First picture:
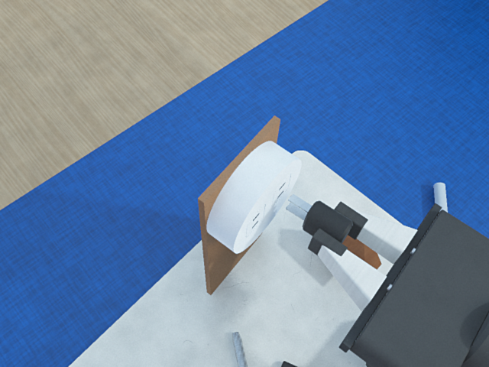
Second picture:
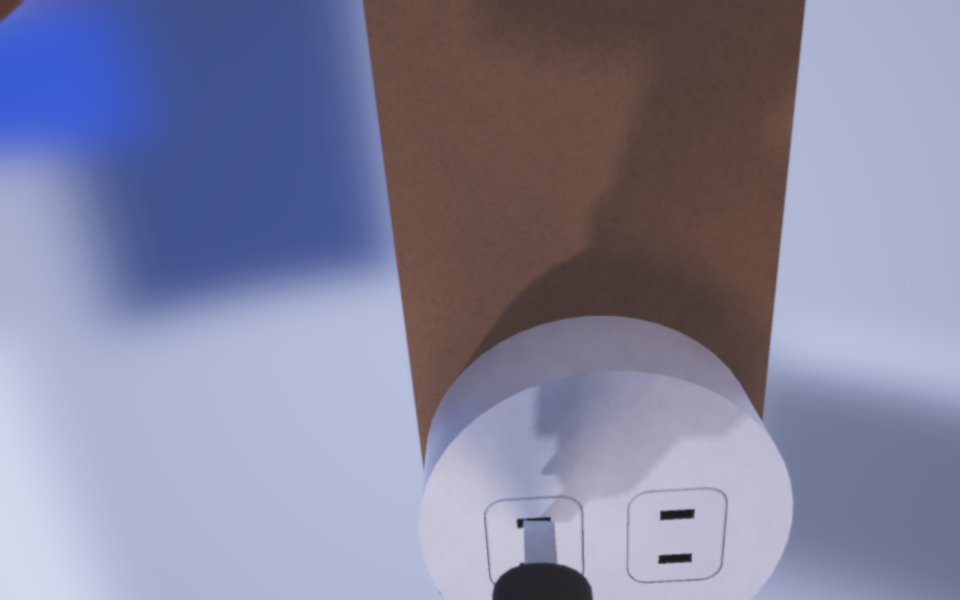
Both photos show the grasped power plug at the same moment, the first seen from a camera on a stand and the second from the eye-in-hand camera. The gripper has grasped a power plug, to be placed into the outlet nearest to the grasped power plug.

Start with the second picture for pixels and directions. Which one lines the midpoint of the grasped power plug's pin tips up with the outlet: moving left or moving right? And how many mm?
Left, 1 mm
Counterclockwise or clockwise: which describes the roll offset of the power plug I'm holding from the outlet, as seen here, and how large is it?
Clockwise, 4°.
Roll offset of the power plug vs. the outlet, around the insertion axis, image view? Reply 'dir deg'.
cw 4
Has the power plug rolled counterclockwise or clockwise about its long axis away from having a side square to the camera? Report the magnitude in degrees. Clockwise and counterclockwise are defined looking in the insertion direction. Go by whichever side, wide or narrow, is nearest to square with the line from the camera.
Clockwise, 4 degrees
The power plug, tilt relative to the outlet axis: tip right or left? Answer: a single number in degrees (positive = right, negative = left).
2
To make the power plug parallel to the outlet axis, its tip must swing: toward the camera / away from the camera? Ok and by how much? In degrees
0 degrees
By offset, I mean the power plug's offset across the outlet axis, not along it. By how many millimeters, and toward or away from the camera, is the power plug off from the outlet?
7 mm toward the camera.
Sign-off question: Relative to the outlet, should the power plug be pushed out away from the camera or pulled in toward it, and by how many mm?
Out away from the camera, 7 mm
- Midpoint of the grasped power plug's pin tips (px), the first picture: (289, 201)
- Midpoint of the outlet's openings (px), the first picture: (281, 190)
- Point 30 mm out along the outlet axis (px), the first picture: (315, 213)
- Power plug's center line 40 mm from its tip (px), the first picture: (335, 230)
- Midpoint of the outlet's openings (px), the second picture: (535, 544)
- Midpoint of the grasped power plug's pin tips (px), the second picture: (537, 546)
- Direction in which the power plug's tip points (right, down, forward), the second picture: [0.04, -0.44, 0.90]
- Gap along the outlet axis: 8 mm
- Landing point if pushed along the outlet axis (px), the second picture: (535, 519)
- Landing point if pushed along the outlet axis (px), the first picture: (280, 195)
